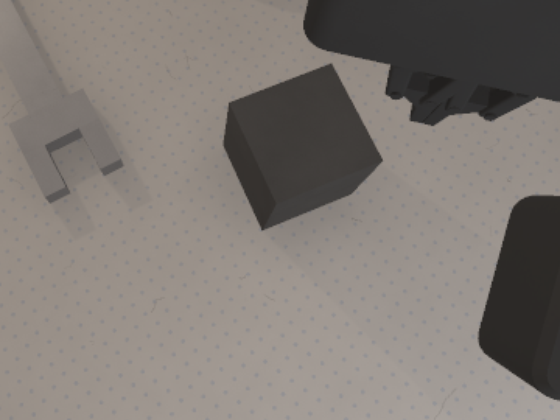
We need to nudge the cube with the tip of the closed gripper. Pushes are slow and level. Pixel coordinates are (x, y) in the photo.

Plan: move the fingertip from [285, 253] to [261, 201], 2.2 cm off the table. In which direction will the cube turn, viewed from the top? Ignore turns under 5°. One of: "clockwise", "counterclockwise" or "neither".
clockwise
